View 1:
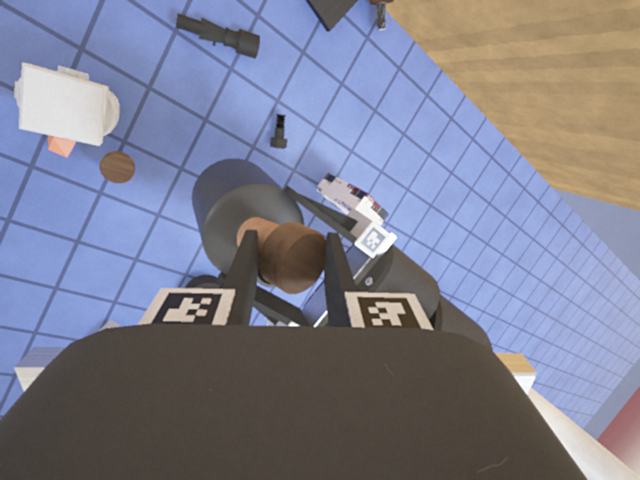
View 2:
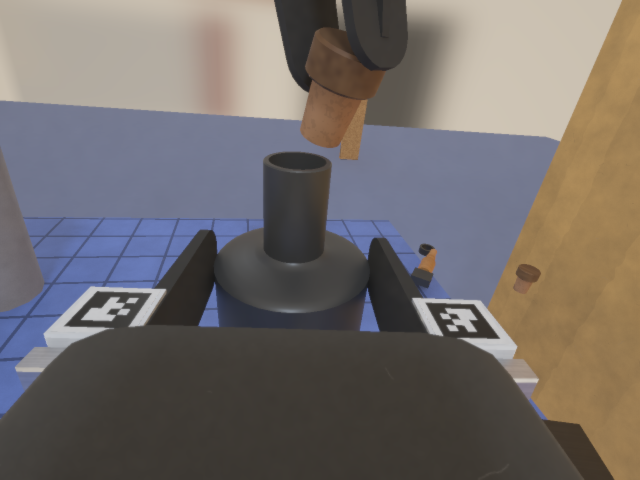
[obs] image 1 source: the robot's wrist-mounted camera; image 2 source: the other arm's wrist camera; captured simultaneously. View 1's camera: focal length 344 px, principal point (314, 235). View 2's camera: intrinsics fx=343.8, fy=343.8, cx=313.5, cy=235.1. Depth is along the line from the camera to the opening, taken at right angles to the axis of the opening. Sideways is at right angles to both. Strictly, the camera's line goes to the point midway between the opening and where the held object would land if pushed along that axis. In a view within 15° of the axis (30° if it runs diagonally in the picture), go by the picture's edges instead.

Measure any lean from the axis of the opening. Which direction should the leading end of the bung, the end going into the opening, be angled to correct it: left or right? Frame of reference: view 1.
right

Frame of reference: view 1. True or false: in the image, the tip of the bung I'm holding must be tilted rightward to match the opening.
True

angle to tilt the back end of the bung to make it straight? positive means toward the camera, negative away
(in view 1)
+9°

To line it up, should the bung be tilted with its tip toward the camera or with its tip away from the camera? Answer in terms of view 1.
Tilt it 9° with its tip away from the camera.

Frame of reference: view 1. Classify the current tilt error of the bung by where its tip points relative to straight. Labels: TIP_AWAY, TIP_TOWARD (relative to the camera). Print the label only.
TIP_TOWARD

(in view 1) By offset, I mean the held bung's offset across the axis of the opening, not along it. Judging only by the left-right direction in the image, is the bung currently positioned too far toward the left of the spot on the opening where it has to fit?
Yes

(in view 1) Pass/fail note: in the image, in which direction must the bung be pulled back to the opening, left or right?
Right

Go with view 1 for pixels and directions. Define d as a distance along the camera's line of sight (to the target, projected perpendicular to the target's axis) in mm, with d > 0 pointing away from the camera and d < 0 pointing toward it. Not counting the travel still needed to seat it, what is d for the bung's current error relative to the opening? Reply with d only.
-22

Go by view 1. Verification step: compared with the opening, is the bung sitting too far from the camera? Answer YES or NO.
NO

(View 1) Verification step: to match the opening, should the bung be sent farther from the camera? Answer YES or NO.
YES
